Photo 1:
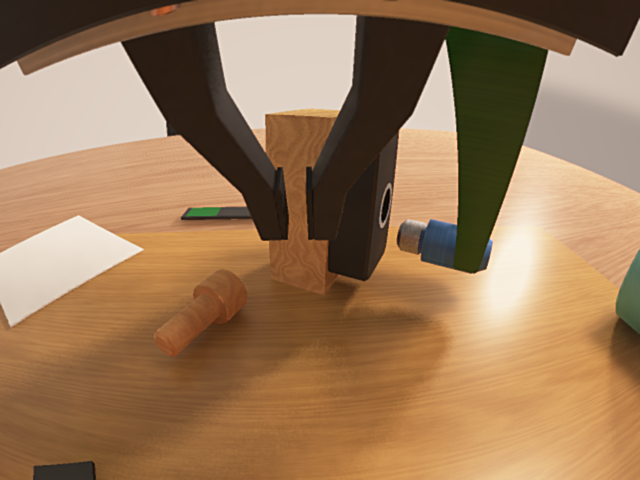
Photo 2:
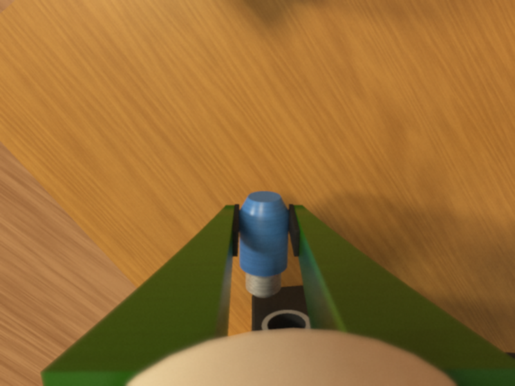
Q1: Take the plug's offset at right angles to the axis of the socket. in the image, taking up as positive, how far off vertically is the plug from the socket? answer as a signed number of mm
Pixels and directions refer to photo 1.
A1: -12 mm
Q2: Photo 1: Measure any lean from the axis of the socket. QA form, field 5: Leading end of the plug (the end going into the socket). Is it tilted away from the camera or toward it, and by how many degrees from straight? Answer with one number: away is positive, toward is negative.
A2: 5°
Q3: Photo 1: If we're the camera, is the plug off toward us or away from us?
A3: away from us
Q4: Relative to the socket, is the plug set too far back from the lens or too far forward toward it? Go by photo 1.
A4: Too far back from the lens, 15 mm.
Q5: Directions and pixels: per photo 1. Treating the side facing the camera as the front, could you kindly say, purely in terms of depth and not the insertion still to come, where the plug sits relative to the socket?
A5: Behind it
